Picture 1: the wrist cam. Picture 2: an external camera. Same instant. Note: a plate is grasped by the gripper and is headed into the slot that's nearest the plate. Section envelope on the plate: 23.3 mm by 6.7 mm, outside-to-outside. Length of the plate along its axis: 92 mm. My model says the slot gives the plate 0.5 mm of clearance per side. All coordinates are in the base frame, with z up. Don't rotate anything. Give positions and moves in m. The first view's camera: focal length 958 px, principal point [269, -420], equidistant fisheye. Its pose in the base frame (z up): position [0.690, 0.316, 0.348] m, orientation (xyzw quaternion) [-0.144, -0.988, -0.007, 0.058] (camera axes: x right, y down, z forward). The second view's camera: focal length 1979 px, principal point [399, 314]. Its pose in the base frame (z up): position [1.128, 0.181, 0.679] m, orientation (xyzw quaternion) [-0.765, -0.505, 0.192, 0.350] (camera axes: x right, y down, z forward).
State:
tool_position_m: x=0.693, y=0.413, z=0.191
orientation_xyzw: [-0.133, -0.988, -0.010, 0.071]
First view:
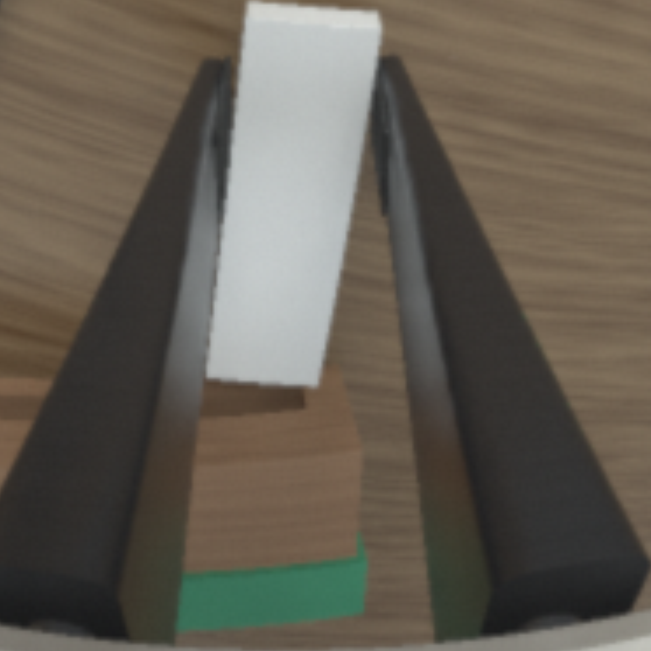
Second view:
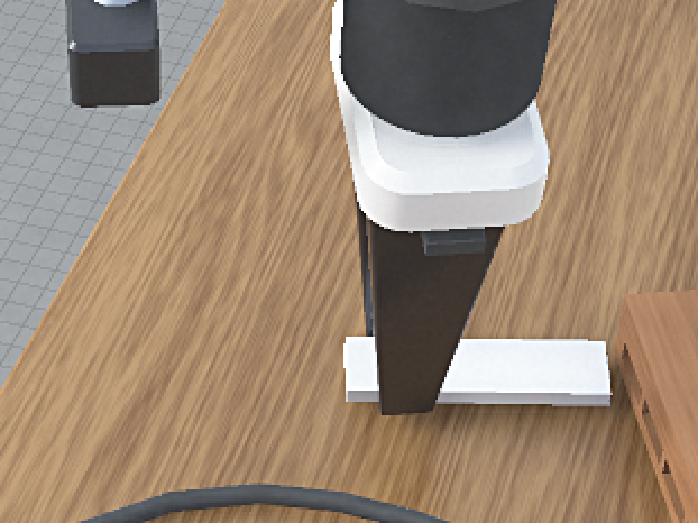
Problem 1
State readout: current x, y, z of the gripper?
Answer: x=0.693, y=0.413, z=0.191

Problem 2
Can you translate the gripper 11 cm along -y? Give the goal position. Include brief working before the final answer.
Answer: Now at x=0.693, y=0.413, z=0.191
Move by x=0.000, y=-0.110, z=0.000
x: 0.693 + 0.000 = 0.693
y: 0.413 - 0.110 = 0.303
z: 0.191 + 0.000 = 0.191
Final answer: x=0.693, y=0.303, z=0.191
